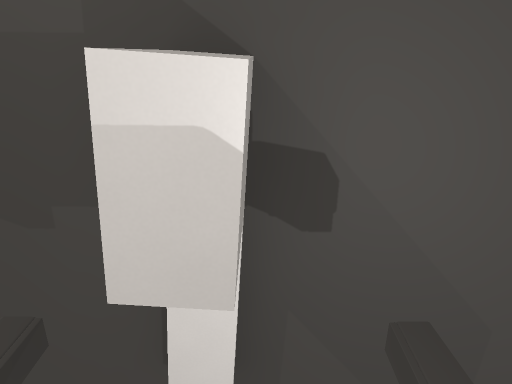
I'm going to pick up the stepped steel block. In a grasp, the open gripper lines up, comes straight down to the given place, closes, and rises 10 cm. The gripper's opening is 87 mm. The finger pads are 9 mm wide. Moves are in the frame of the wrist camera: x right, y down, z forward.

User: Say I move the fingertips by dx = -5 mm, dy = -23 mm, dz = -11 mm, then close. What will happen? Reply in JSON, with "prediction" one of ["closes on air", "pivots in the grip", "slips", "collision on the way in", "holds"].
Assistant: {"prediction": "holds"}

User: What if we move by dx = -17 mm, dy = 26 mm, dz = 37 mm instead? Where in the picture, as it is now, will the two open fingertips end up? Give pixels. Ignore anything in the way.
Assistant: (56, 365) and (300, 368)

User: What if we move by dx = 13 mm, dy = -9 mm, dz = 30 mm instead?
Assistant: (135, 271) and (393, 274)

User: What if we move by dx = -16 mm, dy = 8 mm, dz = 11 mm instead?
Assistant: (13, 344) and (317, 348)
